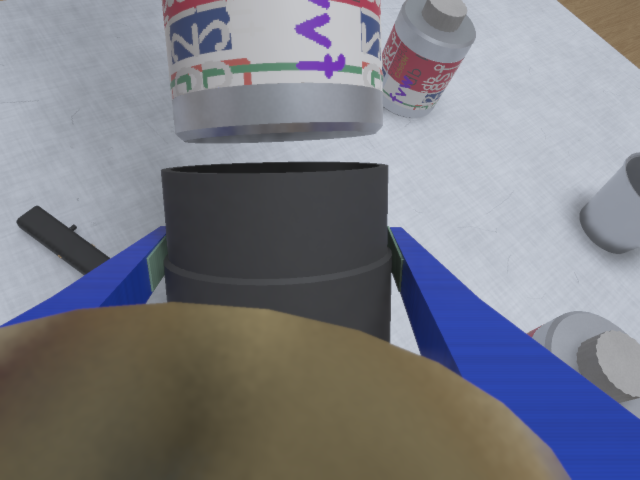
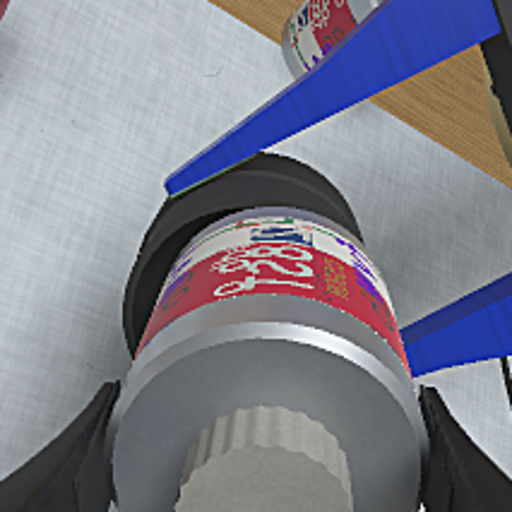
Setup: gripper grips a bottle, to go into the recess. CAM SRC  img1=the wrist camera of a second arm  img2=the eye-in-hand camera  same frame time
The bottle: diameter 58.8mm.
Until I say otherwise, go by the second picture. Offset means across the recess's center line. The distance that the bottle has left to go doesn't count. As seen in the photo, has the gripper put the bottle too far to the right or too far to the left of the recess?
It has put it too far to the right.

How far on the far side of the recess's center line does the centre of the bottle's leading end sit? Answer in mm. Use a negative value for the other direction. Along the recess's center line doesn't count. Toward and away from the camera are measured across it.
-6

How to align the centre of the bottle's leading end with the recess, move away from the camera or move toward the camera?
away

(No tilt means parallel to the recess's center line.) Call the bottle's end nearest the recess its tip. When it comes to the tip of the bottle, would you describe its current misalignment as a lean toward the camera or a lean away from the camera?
Toward

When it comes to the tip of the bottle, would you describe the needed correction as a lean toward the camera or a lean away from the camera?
Away

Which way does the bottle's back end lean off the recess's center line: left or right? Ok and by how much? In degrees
left, 1°
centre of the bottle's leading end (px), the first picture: [281, 138]
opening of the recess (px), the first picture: [277, 166]
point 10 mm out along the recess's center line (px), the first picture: [276, 133]
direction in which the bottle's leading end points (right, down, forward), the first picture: [0.05, 0.98, 0.17]
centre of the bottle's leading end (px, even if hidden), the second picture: [275, 314]
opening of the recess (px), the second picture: [249, 322]
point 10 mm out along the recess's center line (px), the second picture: [248, 337]
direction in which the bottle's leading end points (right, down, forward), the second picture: [0.01, -0.43, 0.90]
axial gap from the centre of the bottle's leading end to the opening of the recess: 9 mm
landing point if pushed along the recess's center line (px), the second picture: [276, 303]
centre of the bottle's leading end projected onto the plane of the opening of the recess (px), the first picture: [282, 167]

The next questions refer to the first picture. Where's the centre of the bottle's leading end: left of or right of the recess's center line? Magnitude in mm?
right, 2 mm
